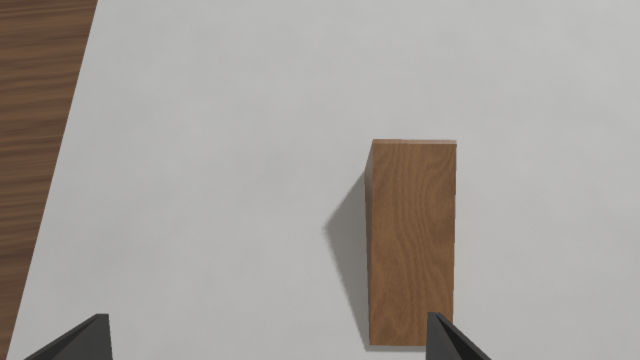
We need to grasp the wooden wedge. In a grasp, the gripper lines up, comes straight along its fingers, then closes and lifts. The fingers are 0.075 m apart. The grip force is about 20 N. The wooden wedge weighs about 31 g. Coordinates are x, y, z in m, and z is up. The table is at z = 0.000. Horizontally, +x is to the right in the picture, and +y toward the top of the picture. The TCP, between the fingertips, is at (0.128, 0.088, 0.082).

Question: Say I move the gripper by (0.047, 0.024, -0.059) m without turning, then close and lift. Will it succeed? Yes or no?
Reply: No

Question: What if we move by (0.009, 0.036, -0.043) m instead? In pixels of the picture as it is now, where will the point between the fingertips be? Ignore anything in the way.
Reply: (310, 236)
